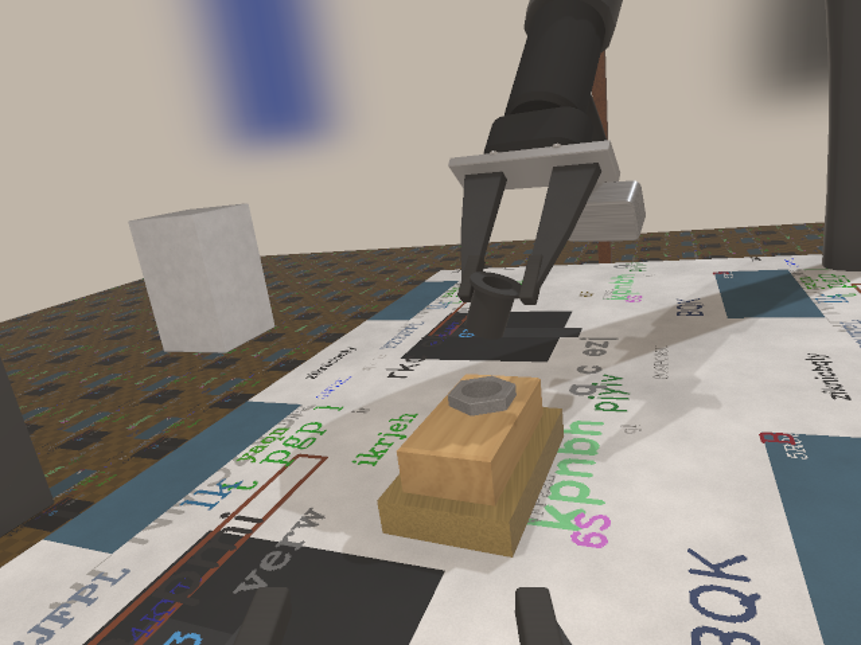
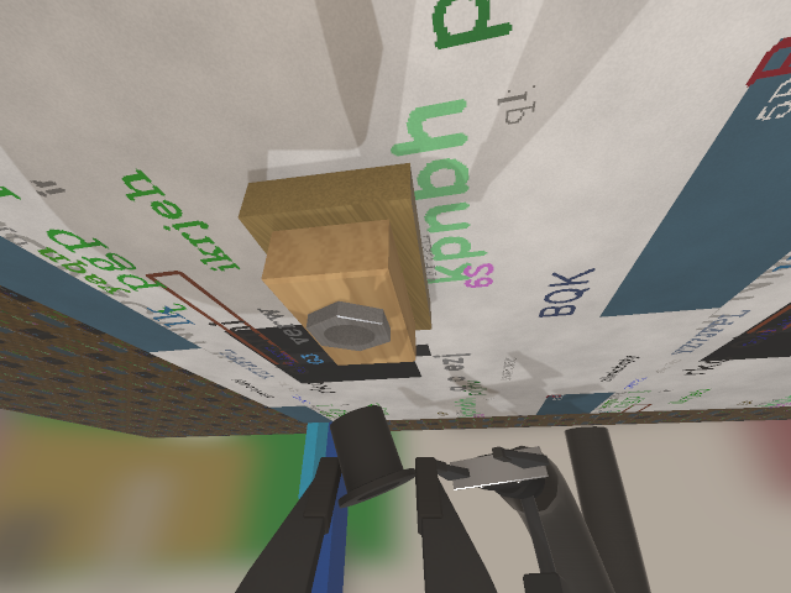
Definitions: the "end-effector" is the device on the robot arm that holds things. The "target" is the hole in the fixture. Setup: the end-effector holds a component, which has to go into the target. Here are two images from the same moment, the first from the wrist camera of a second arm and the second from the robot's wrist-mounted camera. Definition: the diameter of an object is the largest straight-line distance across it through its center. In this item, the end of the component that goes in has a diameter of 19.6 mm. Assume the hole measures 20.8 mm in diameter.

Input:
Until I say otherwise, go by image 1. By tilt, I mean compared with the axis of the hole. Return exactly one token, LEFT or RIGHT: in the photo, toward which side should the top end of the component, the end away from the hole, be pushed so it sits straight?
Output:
LEFT

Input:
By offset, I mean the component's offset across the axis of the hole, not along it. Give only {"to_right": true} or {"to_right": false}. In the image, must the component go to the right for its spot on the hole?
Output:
{"to_right": false}

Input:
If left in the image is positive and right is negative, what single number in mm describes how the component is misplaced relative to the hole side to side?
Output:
-4 mm

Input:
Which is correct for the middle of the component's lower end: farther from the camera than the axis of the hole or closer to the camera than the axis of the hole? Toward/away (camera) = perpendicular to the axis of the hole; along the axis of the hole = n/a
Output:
Closer

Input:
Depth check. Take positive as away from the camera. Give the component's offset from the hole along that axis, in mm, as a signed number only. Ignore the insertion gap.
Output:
-2

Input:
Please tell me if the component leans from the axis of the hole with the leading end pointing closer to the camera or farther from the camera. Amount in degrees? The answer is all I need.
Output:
Farther, 8 degrees
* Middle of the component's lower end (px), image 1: (484, 329)
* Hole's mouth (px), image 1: (481, 388)
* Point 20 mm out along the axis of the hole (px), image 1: (477, 352)
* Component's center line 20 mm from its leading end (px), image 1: (494, 292)
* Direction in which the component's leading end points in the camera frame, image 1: [-0.21, 0.88, 0.43]
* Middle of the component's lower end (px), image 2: (356, 417)
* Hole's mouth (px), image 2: (349, 335)
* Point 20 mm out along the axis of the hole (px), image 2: (345, 384)
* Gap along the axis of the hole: 32 mm
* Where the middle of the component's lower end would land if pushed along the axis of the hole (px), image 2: (361, 335)
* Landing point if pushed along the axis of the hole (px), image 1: (490, 389)
